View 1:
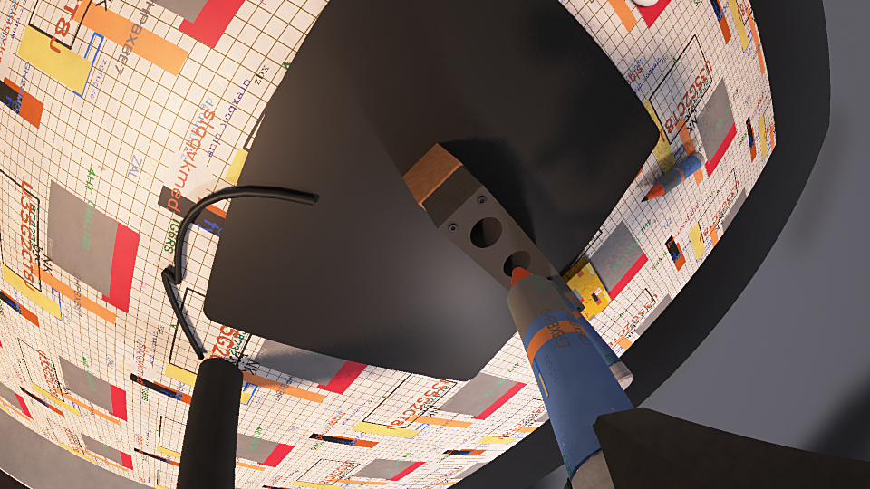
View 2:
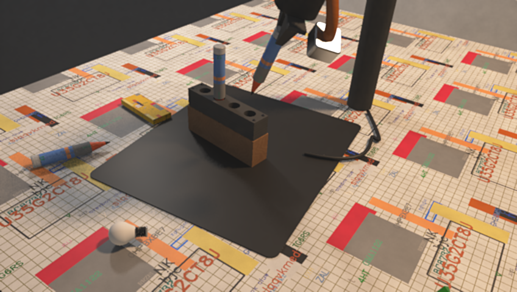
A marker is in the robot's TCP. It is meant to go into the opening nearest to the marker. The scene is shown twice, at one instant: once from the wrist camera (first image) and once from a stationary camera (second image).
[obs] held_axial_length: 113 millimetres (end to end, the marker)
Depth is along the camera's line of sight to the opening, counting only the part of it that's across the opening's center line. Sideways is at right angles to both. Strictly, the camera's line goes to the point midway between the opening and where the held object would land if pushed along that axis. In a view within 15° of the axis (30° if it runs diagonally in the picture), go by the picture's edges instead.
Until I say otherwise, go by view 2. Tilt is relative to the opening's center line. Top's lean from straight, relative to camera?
12° toward the camera.
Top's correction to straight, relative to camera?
12° away from the camera.
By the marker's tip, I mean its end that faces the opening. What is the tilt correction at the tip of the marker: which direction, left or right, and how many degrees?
Right, 18°
